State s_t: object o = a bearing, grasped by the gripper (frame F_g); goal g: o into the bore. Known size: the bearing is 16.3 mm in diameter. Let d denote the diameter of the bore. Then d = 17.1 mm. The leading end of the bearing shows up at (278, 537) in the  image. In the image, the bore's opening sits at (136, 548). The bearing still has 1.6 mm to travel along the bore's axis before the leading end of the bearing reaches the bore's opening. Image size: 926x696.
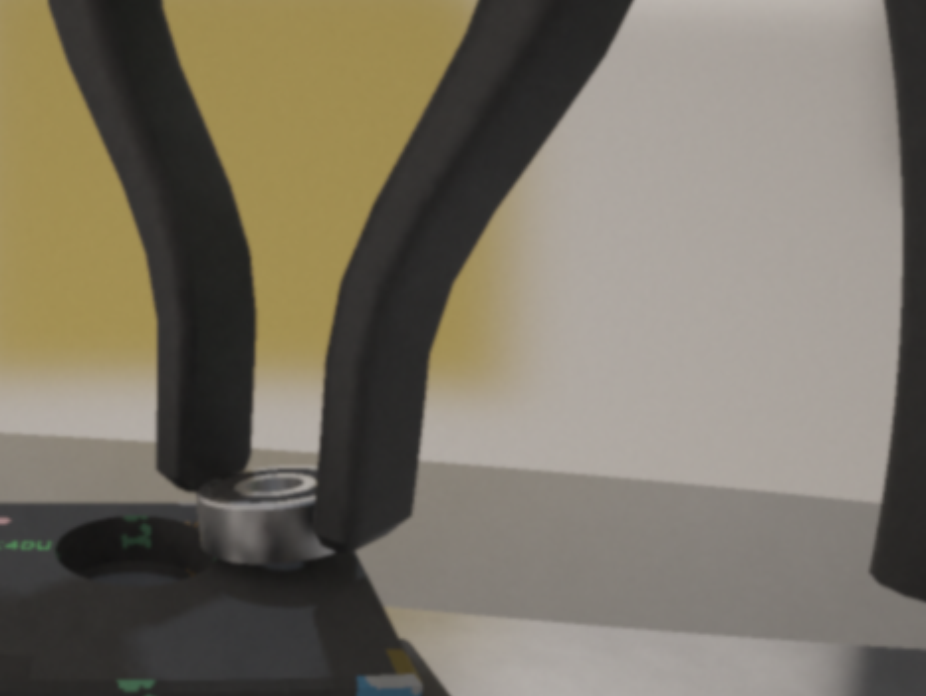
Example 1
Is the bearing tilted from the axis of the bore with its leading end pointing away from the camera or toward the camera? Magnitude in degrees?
toward, 7 deg
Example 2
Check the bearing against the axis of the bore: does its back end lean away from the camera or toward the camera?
away
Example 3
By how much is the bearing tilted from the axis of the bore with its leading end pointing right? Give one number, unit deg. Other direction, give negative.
8
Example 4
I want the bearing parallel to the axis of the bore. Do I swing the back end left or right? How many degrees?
right, 8 deg
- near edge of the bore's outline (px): (128, 585)
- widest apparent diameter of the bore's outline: 162 px
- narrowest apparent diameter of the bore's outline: 70 px
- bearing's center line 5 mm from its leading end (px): (275, 490)
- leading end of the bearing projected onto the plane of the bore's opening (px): (277, 551)
